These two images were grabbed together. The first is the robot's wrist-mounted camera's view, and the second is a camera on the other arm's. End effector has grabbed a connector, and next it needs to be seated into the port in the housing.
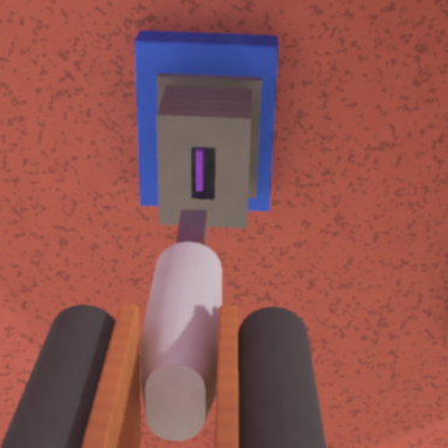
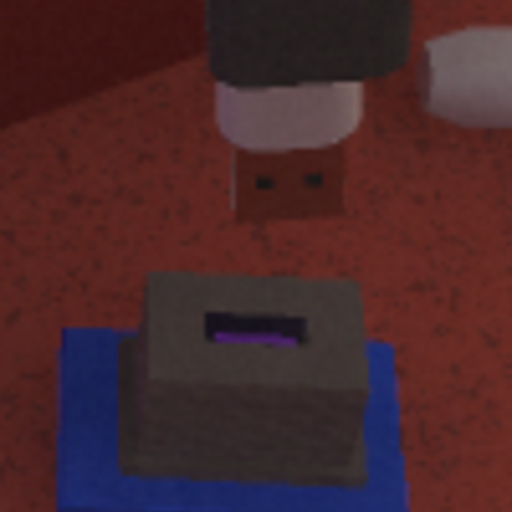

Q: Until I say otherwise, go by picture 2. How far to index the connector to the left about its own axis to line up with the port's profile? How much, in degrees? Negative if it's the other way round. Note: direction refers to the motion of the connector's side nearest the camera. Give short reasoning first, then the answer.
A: Across its leading end, its midline runs from (234, 212) to (341, 204)
Matched to the port, that would run from (234, 212) to (341, 205)
So it's rolled about 1° to the right
Final answer: +1
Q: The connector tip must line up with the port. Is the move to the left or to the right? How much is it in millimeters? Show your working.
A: Leading end at (287, 208), port at (256, 329)
Gap along the axis ≈ 18.8 mm
Pushed straight in, it lands at (263, 329)
Its miss has a component of 6.6 px to the right
Scale that way ≈ 8.41 px/mm
Offset = 6.6 / 8.41 = 0.8 mm
Final answer: 0.8 mm left
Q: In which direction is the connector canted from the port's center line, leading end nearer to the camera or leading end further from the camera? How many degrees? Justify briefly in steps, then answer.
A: If it were straight, the connector would be seen about 49° from end-on
It's seen about 50° from end-on
Its rear end leans 50 - 49 = 1° further from the camera, so its leading end points nearer to the camera
Final answer: 1° nearer
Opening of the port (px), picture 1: (203, 173)
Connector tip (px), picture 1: (193, 240)
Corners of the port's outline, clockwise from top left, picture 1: (191, 146), (215, 147), (214, 200), (191, 198)
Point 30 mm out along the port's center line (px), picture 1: (186, 285)
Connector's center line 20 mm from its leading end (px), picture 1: (184, 319)
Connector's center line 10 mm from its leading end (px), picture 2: (288, 137)
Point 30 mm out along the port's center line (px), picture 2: (296, 130)
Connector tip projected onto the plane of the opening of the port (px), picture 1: (203, 177)
